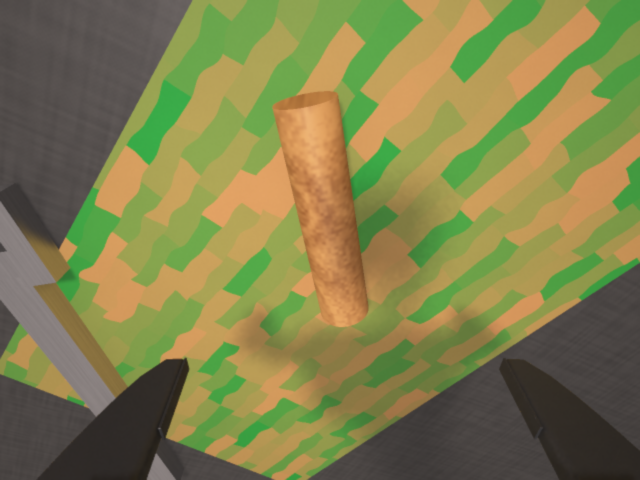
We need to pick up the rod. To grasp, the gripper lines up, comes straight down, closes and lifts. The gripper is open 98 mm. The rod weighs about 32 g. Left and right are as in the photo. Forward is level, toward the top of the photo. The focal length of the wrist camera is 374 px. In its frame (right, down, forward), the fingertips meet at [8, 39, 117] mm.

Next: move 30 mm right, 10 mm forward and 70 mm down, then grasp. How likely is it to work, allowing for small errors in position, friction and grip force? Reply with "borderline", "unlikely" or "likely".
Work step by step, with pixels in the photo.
Open fingertips: [294, 224] and [508, 225]
Their height above the table: 12 mm
Way in: clear.
The fingers overlap it by 13 mm from their tips.
Width at the pads: 25 mm
Once gripped, the pads press on it about 10° from head-on.
Weight: about 32 g
Center of mass: [328, 221], 3 mm horizontally from the middle of where it's gripped
The pads can hold that.
Answer: likely

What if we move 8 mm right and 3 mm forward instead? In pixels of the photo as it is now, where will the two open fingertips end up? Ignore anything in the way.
[213, 355] and [530, 355]

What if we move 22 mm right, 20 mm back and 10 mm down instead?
[267, 376] and [535, 376]

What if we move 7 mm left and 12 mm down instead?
[177, 333] and [464, 334]

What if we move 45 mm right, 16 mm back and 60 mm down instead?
[327, 282] and [533, 283]
